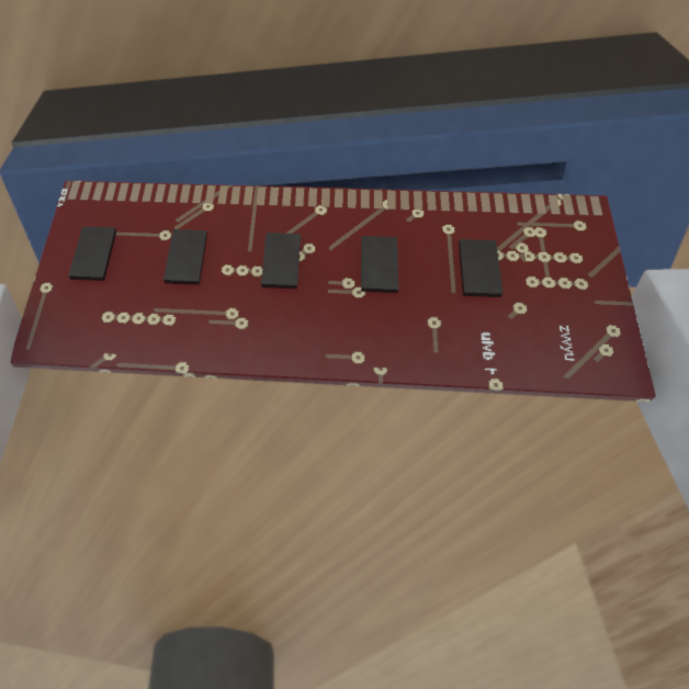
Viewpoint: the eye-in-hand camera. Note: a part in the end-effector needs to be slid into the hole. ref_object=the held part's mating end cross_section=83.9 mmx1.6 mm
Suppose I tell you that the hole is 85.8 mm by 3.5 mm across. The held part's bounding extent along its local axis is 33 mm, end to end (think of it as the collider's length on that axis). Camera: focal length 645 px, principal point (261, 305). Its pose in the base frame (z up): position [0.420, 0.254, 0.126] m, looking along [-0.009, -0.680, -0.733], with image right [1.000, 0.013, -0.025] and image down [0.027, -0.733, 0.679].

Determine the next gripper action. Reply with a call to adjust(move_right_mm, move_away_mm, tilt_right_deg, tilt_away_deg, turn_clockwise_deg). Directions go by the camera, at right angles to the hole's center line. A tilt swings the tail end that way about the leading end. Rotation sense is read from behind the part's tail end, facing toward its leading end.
adjust(-3.3, 5.0, 5, -16, -4)

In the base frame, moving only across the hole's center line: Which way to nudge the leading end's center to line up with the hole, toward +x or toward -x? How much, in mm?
-x, 3 mm

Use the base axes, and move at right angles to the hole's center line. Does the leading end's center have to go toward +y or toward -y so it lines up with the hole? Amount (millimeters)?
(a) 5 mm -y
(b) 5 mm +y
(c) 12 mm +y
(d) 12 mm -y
a

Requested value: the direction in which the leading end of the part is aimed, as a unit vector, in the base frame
[0.06, 0.29, -0.96]

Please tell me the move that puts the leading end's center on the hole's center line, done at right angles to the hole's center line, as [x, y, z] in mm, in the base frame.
[-2.6, -5.4, 0.0]

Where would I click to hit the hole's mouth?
(305, 193)

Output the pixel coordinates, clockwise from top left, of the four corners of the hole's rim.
(61, 203), (567, 163), (562, 182), (67, 219)

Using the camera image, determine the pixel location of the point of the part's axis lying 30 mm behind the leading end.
(318, 363)

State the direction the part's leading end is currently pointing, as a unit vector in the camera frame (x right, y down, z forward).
[0.08, -0.86, 0.51]

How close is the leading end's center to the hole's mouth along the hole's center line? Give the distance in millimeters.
7 mm

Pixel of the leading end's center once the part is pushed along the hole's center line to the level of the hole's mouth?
(323, 165)

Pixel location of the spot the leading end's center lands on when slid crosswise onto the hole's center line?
(307, 218)

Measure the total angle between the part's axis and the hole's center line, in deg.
17 deg
